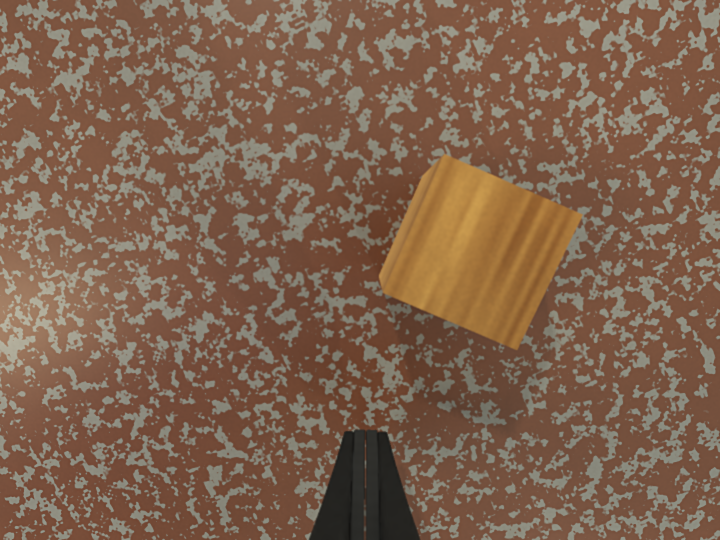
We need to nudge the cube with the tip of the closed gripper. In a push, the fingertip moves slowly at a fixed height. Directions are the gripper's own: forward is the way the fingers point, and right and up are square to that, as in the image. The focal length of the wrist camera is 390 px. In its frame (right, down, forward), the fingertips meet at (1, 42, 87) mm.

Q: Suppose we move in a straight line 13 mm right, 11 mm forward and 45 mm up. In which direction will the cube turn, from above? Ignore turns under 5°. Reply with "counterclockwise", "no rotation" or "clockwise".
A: clockwise

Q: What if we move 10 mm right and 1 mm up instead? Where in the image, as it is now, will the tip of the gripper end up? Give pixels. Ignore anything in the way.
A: (409, 455)

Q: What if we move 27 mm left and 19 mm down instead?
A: (253, 516)
